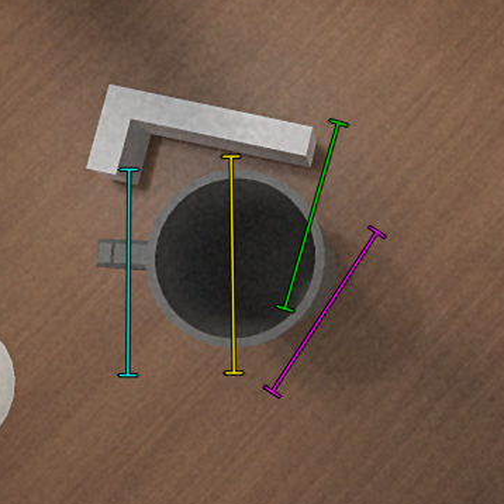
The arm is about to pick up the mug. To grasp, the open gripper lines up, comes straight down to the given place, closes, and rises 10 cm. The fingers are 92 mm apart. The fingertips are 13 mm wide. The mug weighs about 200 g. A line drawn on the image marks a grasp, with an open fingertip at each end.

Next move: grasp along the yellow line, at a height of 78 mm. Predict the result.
It's held firmly, and lifts cleanly.
